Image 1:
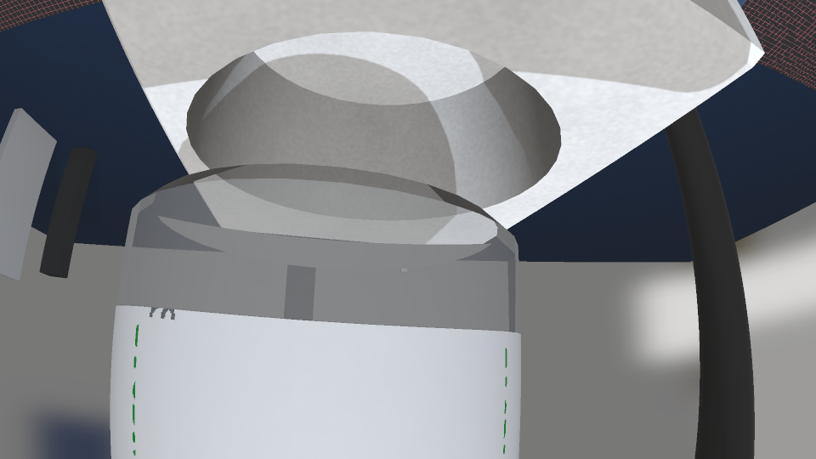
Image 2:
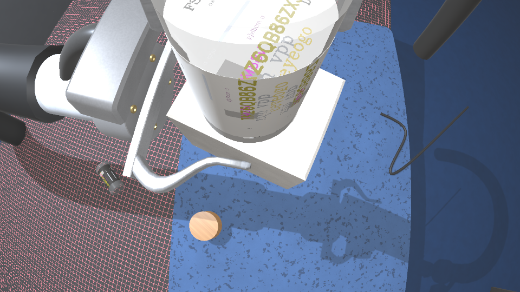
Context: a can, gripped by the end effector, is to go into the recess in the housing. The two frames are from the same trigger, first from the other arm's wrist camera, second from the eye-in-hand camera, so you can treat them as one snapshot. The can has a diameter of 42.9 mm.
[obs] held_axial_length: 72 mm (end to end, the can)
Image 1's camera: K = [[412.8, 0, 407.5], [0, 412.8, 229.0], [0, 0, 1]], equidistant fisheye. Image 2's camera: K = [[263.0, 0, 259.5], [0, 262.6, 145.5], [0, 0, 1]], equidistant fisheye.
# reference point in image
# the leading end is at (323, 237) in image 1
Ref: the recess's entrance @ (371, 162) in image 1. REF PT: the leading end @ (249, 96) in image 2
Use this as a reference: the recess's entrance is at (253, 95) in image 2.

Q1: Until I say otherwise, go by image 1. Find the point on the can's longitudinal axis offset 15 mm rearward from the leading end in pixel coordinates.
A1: (315, 370)

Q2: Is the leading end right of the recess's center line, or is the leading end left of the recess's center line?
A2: Left

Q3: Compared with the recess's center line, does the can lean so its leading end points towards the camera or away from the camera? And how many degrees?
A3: 1° towards

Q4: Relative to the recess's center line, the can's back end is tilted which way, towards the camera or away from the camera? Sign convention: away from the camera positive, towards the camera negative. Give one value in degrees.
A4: 1

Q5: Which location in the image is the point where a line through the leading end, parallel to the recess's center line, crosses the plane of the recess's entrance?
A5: (330, 160)

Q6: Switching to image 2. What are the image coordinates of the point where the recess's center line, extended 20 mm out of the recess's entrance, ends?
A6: (253, 75)

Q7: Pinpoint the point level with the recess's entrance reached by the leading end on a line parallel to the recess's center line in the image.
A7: (249, 104)

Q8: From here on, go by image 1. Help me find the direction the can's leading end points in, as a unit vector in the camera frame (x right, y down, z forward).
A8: [0.02, -0.96, 0.28]

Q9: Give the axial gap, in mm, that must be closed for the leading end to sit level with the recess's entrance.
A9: 9.7 mm

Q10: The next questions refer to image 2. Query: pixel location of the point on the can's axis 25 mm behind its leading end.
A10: (249, 67)

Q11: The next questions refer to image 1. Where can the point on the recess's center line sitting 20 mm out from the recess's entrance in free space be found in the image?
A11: (363, 329)
